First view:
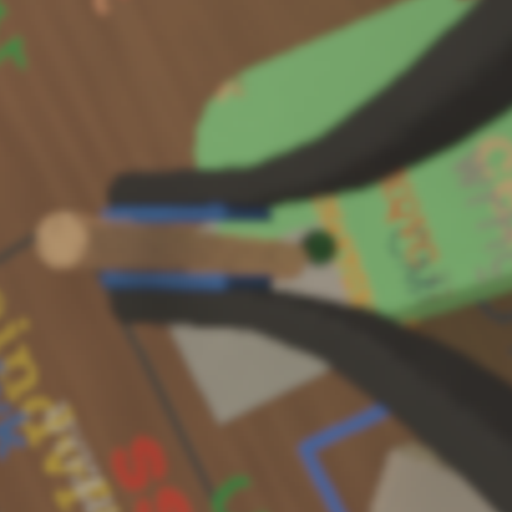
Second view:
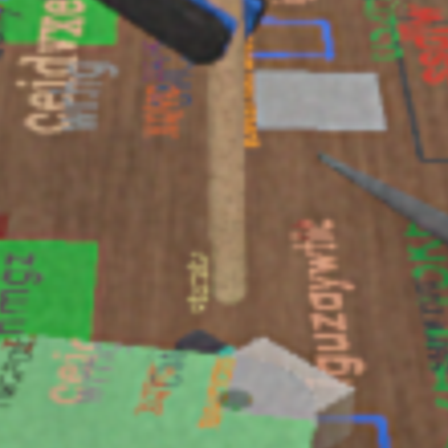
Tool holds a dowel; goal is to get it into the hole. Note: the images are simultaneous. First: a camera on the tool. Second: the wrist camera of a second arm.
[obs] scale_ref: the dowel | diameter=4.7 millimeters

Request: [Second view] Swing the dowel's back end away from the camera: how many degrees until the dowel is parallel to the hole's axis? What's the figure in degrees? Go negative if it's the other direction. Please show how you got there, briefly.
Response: Tip at (229, 301)
30 mm back along its center line: (226, 108)
If it were straight, that would be at (237, 106)
The difference has a component of 2.0 px toward the camera
At about 3.6 px/mm, that's 2.0 / 3.6 = 0.6 mm
Its back end leans asin(0.6 / 30) = 1° that way, so its tip points away from the camera
Final answer: 1

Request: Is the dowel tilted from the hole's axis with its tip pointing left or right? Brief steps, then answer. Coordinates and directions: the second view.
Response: Tip at (229, 301)
30 mm back along its center line: (226, 108)
If it were straight, that would be at (237, 106)
The difference has a component of 11.5 px left
At about 7.8 px/mm, that's 11.5 / 7.8 = 1.5 mm
Its back end leans asin(1.5 / 30) = 3° that way, so its tip points right
Final answer: right

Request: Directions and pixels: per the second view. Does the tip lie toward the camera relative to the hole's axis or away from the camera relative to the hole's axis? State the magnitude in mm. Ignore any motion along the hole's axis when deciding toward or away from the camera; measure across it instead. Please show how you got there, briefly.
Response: The second view: tip at (229, 301), hole at (235, 399)
The first view: tip at (292, 261), hole at (318, 247)
Let g be the gap along the axis, d the offset away from the second view's camera, and s the offset to the right in the second view
s ≈ -1.5 mm
In the second view it looks 13.4 mm out along the axis: 0.81 g + 0.59 d = 13.4
In the first view it looks 1.6 mm across the axis (down is positive): 0.9 d + 0.44 s = 1.6
Solving: g = 14.7 mm, d = 2.5 mm
Final answer: away, 2.5 mm

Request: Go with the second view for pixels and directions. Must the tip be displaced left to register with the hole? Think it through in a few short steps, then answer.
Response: Tip at (229, 301), hole at (235, 399)
Gap along the axis ≈ 14.8 mm
Pushed straight in, it lands at (225, 388)
Its miss has a component of 10.5 px left
Scale that way ≈ 7.16 px/mm
Offset = 10.5 / 7.16 = 1.5 mm
Final answer: no
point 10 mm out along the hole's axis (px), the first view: (287, 247)
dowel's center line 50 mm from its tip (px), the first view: (107, 244)
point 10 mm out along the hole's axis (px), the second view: (238, 340)
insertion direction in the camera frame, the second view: [-0.07, 0.86, 0.50]
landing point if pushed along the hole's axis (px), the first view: (337, 260)

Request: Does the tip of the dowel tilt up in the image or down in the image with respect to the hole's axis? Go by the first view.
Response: down

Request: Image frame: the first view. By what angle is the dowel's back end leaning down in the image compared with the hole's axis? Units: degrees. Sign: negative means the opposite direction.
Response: -2
